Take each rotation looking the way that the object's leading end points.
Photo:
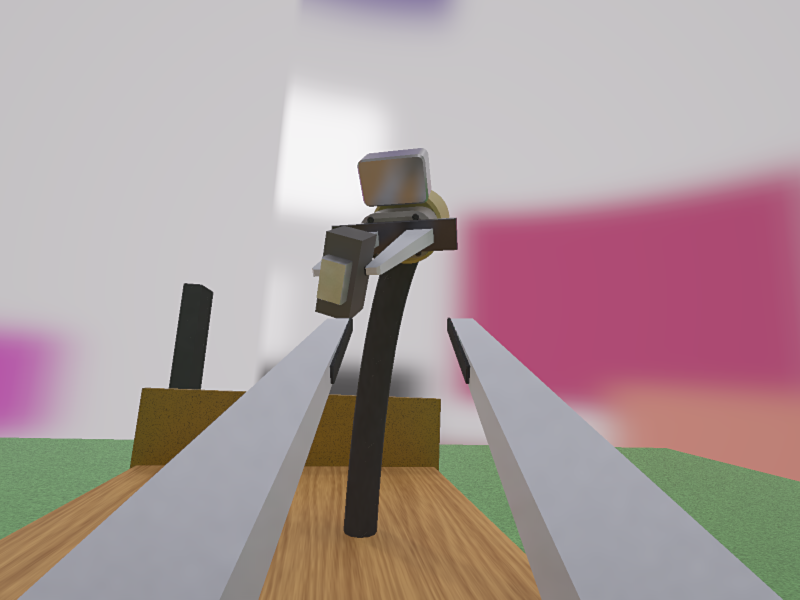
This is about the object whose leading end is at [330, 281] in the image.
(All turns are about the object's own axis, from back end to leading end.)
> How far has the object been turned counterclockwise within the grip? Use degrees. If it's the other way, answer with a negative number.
+17
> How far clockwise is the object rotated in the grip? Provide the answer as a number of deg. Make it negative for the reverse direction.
-17
